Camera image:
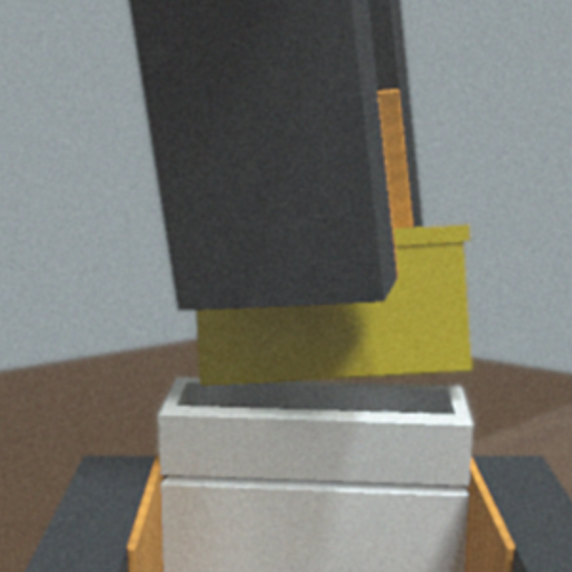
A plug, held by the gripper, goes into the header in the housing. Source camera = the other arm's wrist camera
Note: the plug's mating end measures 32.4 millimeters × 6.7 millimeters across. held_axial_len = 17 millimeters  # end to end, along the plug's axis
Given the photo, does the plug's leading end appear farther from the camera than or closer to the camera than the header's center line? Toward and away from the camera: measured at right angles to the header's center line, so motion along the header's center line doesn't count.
Farther
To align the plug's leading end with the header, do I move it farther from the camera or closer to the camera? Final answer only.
Closer
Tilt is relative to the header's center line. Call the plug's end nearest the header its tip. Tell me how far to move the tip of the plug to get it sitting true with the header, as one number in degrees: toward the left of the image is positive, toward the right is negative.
4°
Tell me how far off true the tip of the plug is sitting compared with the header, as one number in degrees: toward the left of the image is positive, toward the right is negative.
-4°
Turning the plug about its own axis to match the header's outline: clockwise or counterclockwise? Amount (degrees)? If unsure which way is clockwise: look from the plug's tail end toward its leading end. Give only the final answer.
1° clockwise
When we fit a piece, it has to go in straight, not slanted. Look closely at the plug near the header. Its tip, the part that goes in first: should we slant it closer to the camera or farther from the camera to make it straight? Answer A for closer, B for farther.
B
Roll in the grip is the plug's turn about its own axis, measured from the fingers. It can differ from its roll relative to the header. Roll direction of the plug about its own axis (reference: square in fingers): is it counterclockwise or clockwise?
Counterclockwise
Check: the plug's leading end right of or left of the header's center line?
Right
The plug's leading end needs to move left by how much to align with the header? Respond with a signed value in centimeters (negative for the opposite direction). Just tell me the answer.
0.23
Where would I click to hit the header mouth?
(315, 397)
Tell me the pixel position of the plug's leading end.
(335, 375)
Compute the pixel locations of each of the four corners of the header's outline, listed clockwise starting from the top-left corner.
(186, 382), (449, 389), (456, 415), (175, 406)
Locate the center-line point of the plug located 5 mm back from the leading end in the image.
(332, 334)
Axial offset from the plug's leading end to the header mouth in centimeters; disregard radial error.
0.21 cm
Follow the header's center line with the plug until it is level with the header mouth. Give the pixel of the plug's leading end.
(334, 391)
